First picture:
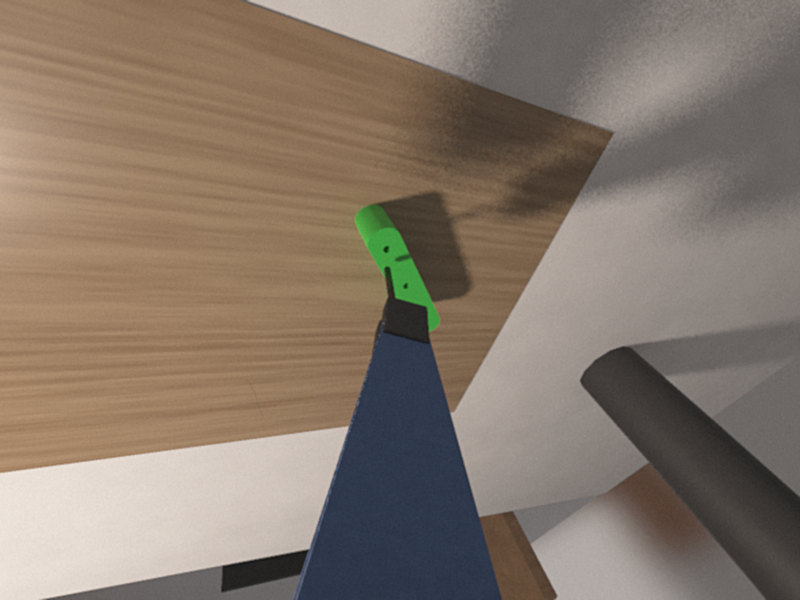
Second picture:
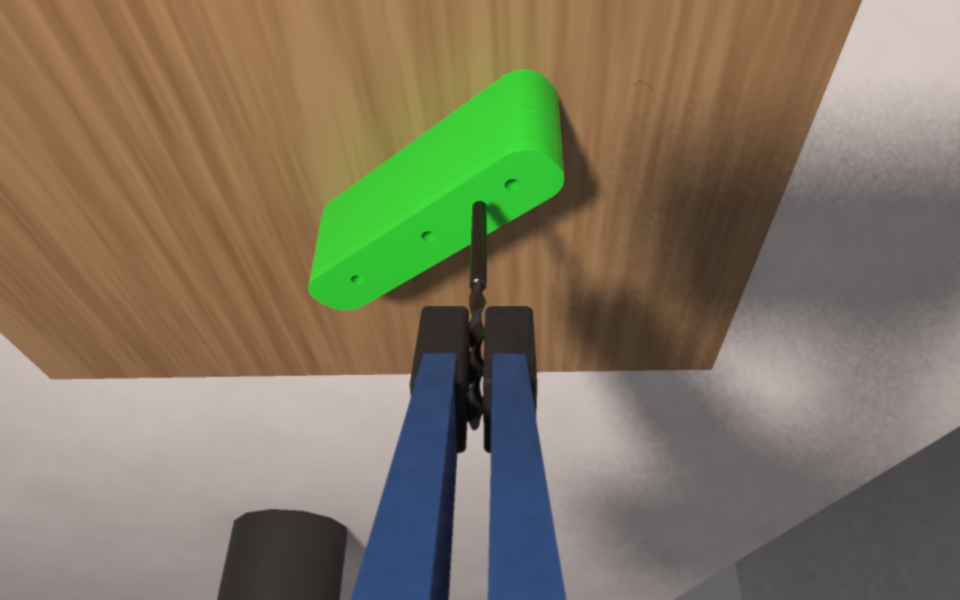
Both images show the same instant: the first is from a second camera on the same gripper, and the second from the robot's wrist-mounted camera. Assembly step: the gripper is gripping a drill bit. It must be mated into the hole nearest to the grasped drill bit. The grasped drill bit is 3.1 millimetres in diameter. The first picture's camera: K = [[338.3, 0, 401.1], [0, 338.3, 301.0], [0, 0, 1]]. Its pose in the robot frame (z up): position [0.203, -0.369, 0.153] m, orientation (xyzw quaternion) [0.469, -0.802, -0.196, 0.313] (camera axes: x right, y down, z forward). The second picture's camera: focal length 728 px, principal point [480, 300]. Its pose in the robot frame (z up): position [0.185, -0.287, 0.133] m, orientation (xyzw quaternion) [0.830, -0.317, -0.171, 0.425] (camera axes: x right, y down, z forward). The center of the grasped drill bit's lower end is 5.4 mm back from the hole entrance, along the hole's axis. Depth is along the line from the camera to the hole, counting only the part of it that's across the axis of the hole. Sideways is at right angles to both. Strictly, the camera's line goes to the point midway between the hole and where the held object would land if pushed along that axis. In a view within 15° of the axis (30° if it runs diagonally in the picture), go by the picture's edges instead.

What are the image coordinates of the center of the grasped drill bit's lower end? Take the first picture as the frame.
[387, 268]

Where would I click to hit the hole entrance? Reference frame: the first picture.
[386, 249]

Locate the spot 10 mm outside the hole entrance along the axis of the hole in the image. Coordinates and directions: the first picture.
[393, 260]

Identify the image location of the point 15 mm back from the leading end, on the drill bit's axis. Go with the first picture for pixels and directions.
[390, 286]

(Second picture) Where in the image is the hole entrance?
[513, 185]

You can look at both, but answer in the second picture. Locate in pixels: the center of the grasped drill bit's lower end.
[479, 206]

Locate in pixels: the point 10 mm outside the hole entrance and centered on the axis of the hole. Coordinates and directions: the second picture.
[513, 221]

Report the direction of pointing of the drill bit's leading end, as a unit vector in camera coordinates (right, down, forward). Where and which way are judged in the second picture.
[0.01, -0.67, 0.75]

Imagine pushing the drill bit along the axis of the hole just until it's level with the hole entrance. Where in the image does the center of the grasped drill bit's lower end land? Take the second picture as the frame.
[480, 187]

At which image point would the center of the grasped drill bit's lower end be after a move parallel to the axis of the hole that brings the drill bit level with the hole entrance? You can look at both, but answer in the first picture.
[383, 262]

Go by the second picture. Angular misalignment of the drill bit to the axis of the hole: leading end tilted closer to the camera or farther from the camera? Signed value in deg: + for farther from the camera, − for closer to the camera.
13

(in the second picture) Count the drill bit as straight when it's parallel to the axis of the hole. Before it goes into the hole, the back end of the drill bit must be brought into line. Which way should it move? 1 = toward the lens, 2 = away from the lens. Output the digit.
2

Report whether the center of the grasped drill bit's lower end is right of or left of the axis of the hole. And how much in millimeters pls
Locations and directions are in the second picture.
6.9 mm left

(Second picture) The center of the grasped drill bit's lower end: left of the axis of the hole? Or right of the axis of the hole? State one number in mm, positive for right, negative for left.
-6.9

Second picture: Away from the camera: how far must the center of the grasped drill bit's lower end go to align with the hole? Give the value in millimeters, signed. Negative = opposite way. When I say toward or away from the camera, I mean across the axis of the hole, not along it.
-0.6

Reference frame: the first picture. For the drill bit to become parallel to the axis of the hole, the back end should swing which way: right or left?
right

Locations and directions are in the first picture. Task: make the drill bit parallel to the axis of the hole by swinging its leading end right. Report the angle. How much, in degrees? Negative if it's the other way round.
-9
